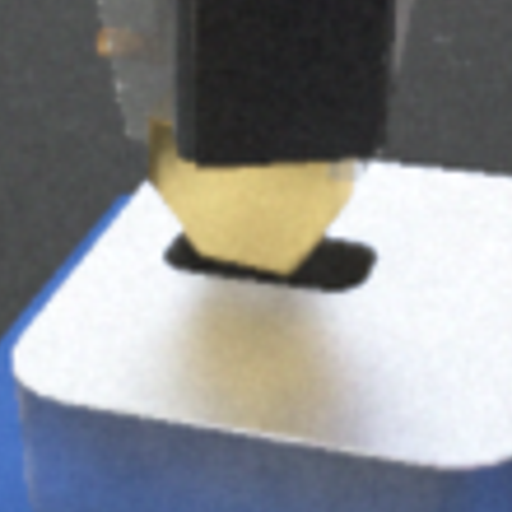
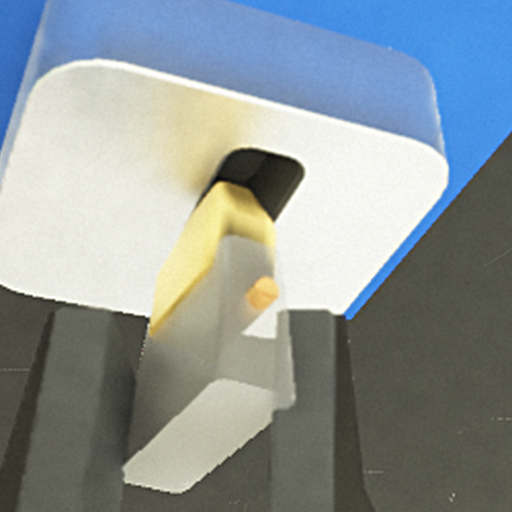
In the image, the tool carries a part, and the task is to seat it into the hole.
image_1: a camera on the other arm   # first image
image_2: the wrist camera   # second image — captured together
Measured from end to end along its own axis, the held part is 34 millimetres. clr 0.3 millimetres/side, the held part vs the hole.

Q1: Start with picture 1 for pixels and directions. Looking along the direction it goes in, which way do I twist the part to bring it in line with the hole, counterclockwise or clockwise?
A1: Twist it 6° counterclockwise.
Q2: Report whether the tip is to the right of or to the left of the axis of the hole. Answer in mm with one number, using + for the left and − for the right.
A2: 2.0
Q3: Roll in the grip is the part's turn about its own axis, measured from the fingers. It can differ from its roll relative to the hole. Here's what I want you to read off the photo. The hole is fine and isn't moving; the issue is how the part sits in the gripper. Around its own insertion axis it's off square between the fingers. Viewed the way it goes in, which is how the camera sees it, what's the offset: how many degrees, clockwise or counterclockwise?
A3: 30 degrees clockwise
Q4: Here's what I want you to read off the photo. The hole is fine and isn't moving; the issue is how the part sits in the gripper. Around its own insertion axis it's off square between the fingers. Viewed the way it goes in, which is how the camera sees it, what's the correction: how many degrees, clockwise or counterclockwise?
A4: 30 degrees counterclockwise
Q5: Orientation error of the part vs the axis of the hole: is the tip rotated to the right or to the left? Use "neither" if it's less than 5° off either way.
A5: neither
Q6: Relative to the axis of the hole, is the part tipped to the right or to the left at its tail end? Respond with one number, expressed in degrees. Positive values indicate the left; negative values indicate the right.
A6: -1
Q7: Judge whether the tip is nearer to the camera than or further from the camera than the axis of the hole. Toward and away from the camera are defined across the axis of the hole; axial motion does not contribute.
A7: nearer
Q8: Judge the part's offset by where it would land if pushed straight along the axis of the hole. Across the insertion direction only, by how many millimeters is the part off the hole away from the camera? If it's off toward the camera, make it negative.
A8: -3.3 mm
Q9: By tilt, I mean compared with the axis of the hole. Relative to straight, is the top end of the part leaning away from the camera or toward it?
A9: It leans 3 degrees toward the camera.
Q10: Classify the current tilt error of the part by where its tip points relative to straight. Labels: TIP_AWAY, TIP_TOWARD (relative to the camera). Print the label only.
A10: TIP_AWAY
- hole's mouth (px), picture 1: x=269, y=255
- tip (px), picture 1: x=250, y=250
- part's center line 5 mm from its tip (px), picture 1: x=250, y=211
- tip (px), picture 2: x=219, y=208
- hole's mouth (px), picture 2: x=242, y=203
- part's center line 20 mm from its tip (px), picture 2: x=207, y=337
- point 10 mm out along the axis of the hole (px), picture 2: x=242, y=261
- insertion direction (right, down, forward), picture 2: [-0.05, -0.78, 0.63]
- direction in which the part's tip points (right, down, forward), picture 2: [0.02, -0.79, 0.62]
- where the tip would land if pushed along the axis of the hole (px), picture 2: x=219, y=193
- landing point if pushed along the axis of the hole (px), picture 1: x=251, y=271
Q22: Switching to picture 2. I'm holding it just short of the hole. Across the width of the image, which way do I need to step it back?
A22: To the right.
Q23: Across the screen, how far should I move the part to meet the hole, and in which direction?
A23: 3.2 mm to the right
